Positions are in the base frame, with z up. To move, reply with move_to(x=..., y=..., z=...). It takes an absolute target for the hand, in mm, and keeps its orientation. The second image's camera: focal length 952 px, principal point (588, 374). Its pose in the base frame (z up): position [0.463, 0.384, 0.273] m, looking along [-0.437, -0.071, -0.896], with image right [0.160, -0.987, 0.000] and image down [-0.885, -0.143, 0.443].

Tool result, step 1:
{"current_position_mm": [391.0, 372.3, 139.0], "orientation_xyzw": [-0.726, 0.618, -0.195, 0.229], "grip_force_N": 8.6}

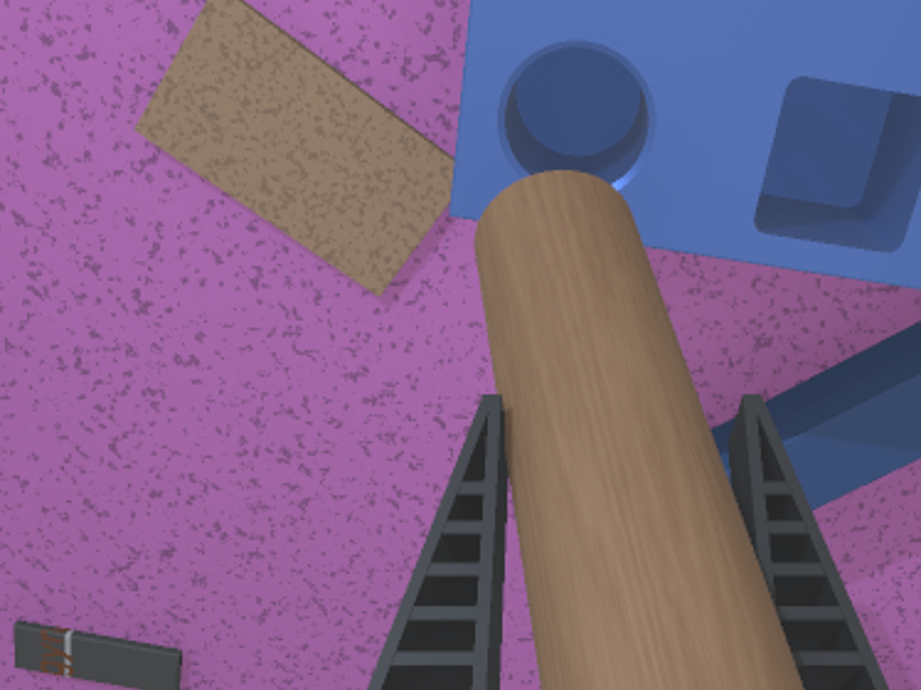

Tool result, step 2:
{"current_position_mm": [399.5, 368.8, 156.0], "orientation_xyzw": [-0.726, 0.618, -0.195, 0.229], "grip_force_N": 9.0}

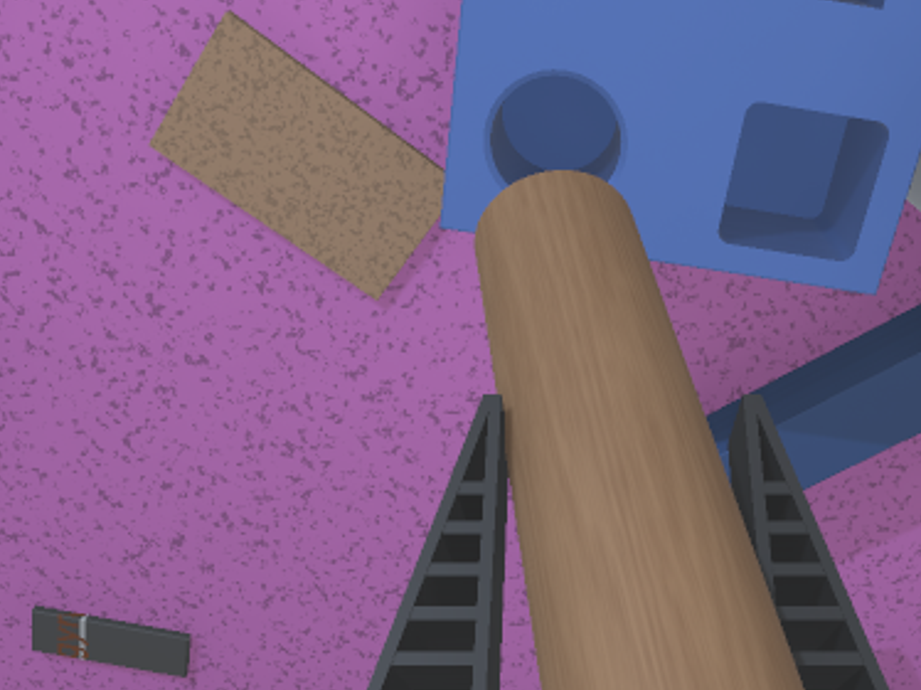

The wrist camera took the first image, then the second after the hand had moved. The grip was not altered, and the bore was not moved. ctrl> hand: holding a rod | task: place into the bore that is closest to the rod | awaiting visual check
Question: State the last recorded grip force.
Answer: 9.0 N

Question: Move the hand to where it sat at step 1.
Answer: move_to(x=391.0, y=372.3, z=139.0)
